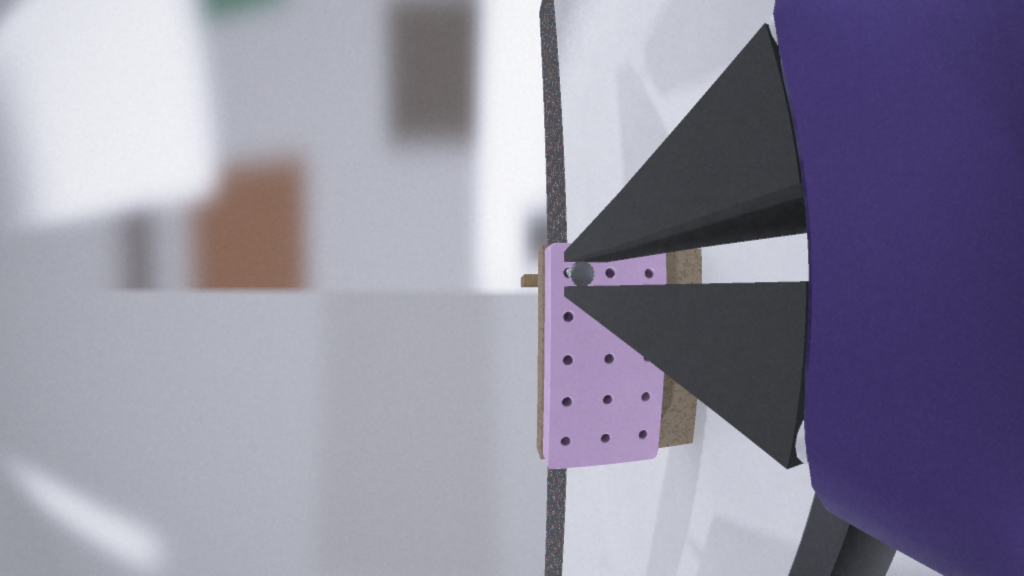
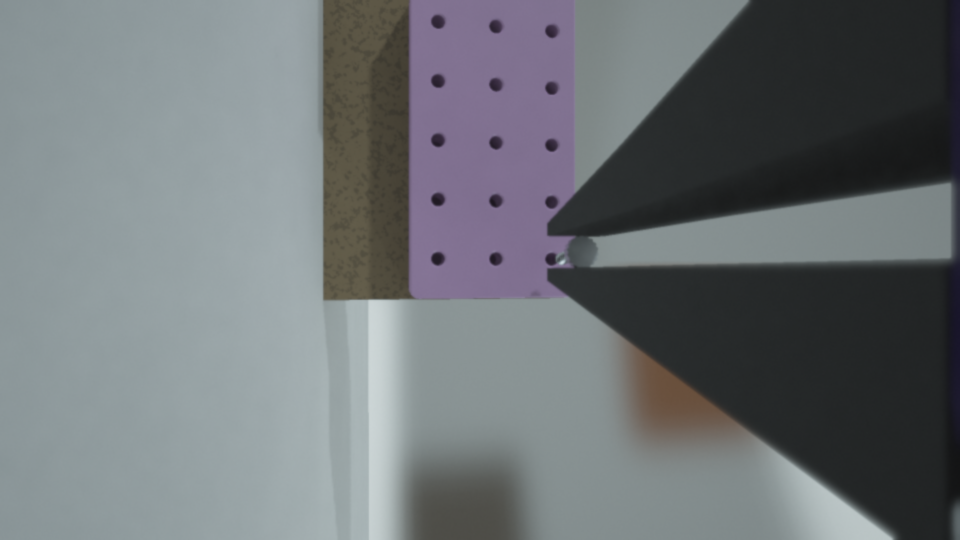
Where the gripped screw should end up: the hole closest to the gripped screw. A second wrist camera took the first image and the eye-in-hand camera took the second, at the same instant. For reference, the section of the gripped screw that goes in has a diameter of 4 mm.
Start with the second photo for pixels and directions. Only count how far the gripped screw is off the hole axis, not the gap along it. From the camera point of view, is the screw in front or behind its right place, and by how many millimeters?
Behind, 0.8 mm
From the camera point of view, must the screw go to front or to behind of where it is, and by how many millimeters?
To front, 0.8 mm
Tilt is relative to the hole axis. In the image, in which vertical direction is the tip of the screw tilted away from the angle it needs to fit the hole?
Down
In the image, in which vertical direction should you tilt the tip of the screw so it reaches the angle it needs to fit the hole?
Up
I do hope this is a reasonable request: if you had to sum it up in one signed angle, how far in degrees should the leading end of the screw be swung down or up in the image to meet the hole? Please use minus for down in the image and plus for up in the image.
+4.8°
